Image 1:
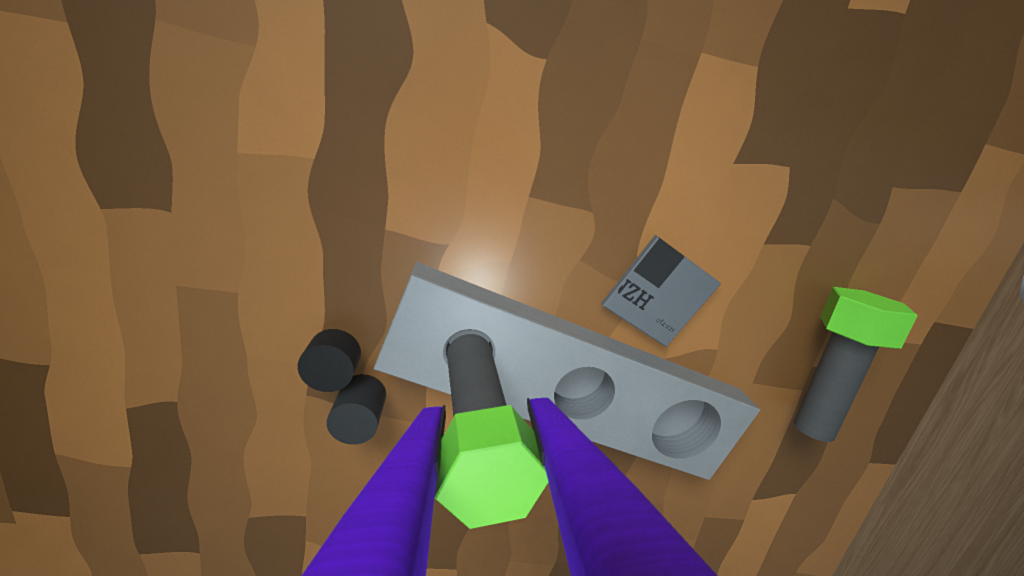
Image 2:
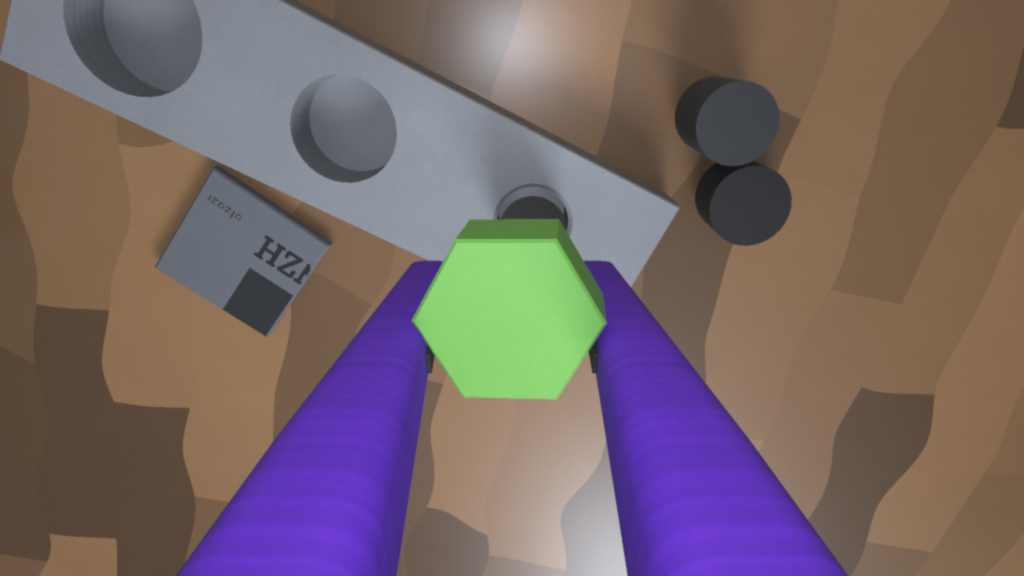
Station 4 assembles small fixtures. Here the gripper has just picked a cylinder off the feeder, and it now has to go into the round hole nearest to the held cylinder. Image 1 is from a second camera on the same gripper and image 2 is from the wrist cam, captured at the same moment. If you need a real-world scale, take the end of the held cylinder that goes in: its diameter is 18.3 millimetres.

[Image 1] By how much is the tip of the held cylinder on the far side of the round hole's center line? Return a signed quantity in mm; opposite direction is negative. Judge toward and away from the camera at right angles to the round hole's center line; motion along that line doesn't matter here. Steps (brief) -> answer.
Image 1: tip at [469, 353], round hole at [469, 352]
Image 2: tip at [532, 229], round hole at [532, 223]
Let g be the gap along the axis, d the offset away from image 1's camera, and s the offset to the right in image 1
s ≈ -0.1 mm
In image 1 it looks 0.2 mm out along the axis: 0.48 g + 0.88 d = 0.2
In image 2 it looks 1.7 mm out along the axis: 0.26 g - 0.95 d - 0.17 s = 1.7
Solving: g = 2.4 mm, d = -1.1 mm
Answer: -1.1
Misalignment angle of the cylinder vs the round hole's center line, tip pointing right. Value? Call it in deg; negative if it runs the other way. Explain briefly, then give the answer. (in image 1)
Tip at [469, 353]
50 mm back along its center line: [485, 436]
If it were straight, that would be at [470, 431]
The difference has a component of 15.0 px right
At about 3.2 px/mm, that's 15.0 / 3.2 = 4.7 mm
Its back end leans asin(4.7 / 50) = 5° that way, so its tip points left
Answer: -5
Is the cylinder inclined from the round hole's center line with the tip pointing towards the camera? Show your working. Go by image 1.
Tip at [469, 353]
50 mm back along its center line: [485, 436]
If it were straight, that would be at [470, 431]
The difference has a component of 6.0 px away from the camera
At about 2.62 px/mm, that's 6.0 / 2.62 = 2.3 mm
Its back end leans asin(2.3 / 50) = 3° that way, so its tip points towards the camera
Answer: yes
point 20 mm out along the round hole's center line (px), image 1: [469, 378]
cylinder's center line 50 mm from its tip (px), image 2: [517, 285]
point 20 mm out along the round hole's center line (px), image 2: [535, 244]
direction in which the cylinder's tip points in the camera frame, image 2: [0.09, -0.31, 0.95]
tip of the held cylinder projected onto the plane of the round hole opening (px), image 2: [532, 227]
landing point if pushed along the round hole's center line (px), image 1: [469, 350]
